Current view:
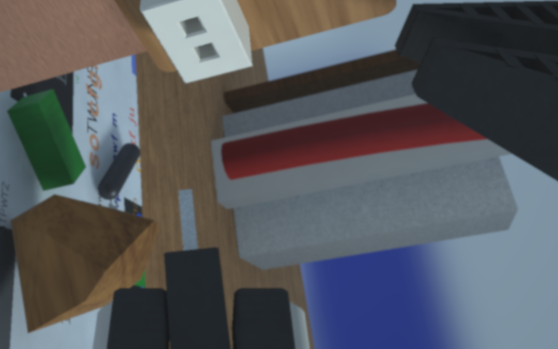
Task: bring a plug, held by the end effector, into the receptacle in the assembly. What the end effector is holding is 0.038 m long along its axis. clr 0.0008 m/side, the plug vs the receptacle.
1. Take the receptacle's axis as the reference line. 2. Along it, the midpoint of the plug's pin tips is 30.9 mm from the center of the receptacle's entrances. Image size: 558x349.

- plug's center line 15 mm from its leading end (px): [193, 282]
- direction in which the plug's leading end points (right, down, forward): [-0.10, -0.81, 0.58]
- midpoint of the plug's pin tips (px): [185, 201]

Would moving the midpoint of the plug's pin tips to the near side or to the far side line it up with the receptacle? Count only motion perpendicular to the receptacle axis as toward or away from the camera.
near side

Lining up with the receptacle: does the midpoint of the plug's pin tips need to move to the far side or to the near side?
near side
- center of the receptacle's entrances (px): [198, 40]
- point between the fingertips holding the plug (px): [201, 308]
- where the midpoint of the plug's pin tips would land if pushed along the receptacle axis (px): [187, 78]
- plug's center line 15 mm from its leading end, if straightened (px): [184, 279]

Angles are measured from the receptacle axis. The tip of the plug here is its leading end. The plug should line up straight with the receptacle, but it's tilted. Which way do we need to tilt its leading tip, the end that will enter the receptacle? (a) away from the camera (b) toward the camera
a

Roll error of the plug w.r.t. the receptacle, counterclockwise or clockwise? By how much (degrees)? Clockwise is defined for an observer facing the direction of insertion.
20.7° clockwise

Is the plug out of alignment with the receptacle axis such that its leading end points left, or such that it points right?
left

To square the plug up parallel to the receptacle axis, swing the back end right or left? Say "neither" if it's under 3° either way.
left
